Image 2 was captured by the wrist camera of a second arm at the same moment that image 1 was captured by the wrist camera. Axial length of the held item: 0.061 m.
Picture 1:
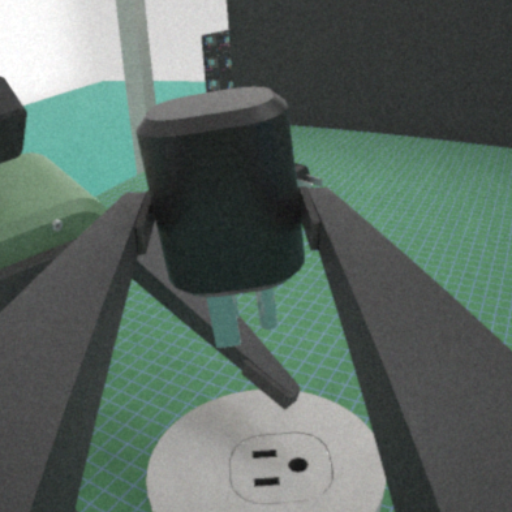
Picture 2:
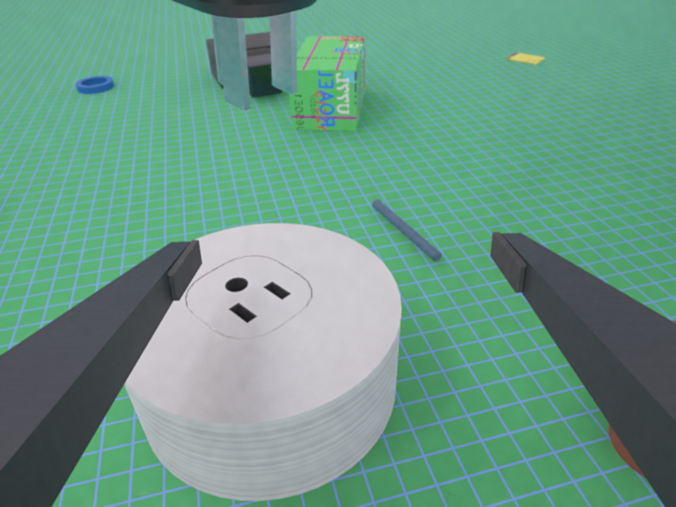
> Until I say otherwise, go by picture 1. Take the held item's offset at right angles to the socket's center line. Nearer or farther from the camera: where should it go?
farther
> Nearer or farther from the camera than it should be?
nearer
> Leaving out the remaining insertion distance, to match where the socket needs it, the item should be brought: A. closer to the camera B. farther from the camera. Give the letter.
B
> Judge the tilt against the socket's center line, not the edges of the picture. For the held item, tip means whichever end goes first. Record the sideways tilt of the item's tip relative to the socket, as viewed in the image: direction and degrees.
Right, 5°
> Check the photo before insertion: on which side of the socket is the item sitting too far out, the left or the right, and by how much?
The left, 8.2 mm
